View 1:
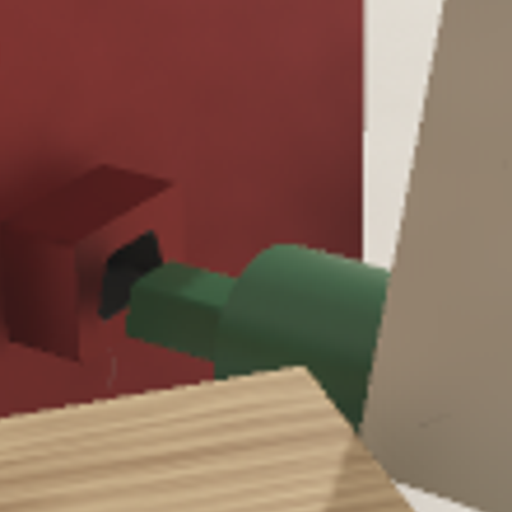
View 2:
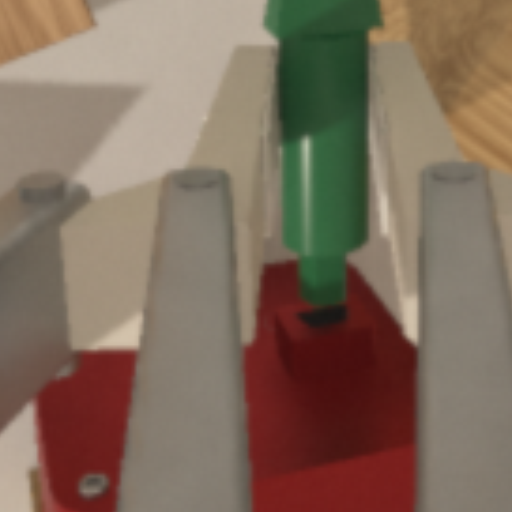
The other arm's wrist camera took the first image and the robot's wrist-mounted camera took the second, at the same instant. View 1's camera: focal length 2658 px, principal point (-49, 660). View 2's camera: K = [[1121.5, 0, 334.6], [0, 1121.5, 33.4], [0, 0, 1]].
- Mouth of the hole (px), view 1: (131, 273)
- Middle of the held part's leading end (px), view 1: (152, 295)
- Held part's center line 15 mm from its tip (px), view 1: (316, 342)
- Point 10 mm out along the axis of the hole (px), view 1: (239, 303)
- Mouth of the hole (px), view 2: (324, 316)
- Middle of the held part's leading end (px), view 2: (326, 299)
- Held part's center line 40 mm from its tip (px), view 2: (323, 53)
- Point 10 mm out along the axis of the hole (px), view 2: (324, 258)
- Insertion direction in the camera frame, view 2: [0.01, 0.96, 0.28]
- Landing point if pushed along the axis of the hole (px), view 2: (326, 312)
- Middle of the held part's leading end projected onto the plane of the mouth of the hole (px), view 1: (127, 288)
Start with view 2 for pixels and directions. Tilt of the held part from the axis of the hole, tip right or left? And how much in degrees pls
0 degrees
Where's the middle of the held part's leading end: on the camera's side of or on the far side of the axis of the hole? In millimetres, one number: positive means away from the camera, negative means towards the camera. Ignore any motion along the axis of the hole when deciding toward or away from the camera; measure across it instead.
1.2
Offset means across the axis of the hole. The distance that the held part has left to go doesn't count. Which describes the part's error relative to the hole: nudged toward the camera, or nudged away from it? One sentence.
It's nudged away from the camera.
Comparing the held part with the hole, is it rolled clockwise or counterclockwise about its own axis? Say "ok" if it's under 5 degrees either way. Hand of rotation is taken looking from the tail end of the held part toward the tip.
ok
